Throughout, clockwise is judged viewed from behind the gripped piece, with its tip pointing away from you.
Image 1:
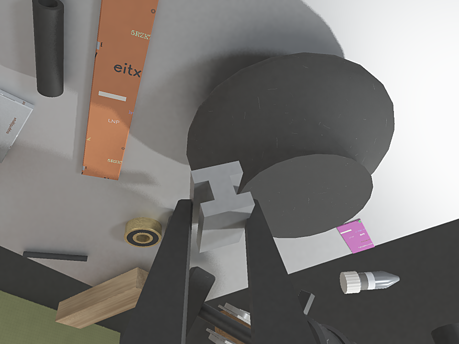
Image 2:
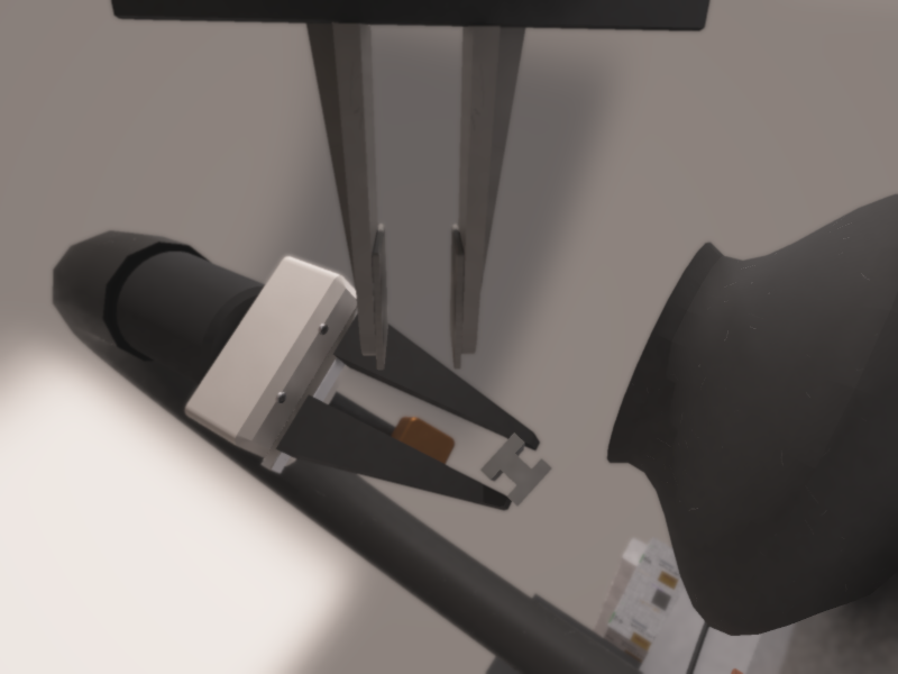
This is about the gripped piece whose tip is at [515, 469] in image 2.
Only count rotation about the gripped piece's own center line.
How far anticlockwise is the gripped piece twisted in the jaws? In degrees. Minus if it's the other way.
16
